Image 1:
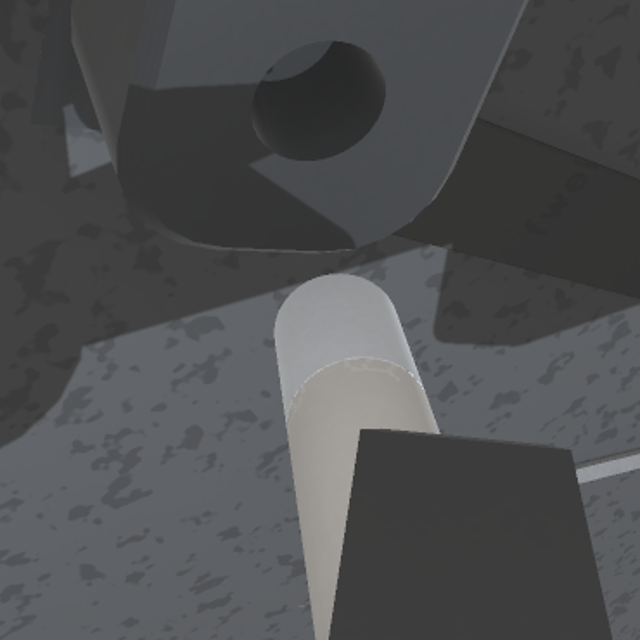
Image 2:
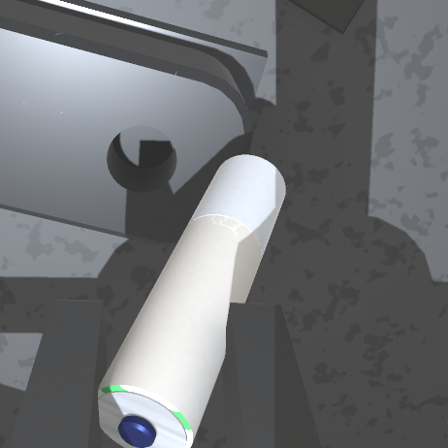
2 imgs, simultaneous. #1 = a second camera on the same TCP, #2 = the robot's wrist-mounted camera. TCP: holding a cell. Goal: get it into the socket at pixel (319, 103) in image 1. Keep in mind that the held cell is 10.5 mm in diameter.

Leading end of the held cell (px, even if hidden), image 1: [336, 329]
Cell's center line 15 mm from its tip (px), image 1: [358, 417]
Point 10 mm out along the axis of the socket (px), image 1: [361, 181]
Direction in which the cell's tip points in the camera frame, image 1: [-0.18, -0.47, 0.86]
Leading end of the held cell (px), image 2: [250, 185]
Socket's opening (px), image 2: [141, 159]
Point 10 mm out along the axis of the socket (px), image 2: [139, 181]
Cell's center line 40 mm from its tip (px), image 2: [154, 394]
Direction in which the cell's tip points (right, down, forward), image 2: [0.34, -0.58, 0.74]
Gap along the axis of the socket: 9.3 mm
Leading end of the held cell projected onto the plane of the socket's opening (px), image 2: [243, 164]
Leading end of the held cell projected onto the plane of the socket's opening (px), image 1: [303, 257]
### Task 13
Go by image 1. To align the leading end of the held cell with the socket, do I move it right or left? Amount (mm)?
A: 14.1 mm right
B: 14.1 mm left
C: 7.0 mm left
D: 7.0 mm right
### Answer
D
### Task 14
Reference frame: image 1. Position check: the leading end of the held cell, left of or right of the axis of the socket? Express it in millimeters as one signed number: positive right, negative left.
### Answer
-7.0
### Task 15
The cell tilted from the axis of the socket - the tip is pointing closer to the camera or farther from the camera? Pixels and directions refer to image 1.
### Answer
Farther
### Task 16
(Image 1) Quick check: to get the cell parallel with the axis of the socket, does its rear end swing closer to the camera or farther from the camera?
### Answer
Farther
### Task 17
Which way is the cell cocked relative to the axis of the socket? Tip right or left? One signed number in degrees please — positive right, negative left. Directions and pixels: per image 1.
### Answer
4
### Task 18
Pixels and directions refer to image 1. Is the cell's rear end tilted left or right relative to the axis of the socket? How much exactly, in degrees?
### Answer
Left, 4°
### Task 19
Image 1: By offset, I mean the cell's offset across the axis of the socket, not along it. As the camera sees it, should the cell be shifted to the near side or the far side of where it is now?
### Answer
the near side
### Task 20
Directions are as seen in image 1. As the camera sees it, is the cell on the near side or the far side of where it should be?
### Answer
the far side
